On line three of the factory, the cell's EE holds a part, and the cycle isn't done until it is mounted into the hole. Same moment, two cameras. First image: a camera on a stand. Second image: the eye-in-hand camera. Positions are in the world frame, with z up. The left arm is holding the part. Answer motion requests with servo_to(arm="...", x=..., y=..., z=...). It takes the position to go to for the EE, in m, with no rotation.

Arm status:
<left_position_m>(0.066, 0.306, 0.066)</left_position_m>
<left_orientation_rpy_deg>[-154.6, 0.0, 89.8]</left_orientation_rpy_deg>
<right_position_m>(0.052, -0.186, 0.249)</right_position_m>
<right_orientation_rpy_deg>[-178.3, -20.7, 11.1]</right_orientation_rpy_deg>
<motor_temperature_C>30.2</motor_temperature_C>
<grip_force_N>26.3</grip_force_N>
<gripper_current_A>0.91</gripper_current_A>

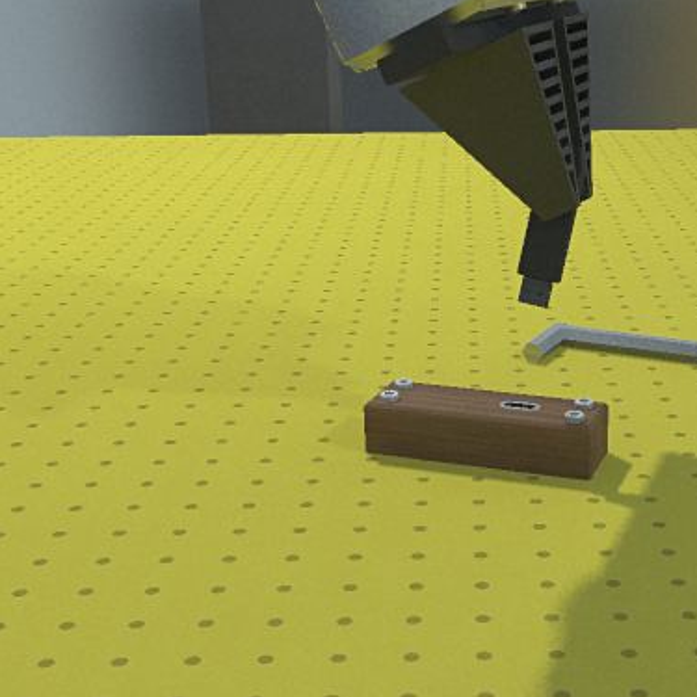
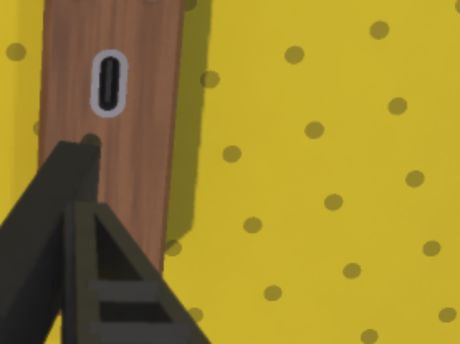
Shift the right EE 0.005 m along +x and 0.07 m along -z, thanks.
servo_to(arm="right", x=0.057, y=-0.186, z=0.179)
